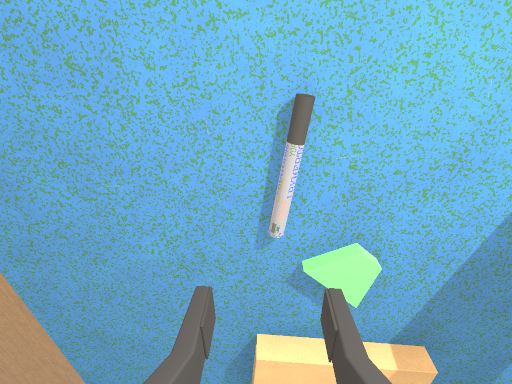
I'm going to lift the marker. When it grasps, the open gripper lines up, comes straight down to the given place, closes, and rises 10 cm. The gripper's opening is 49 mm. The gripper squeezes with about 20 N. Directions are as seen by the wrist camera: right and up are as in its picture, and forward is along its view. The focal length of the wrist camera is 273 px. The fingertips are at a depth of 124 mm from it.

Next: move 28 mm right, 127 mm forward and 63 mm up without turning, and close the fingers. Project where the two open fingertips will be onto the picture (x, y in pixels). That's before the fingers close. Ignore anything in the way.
[265, 178] and [319, 178]

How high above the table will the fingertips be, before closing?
15 mm

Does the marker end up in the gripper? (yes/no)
no

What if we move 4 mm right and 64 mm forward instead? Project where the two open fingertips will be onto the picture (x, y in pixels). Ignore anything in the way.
[234, 265] and [305, 265]

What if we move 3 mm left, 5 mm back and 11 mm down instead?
[205, 332] and [318, 335]
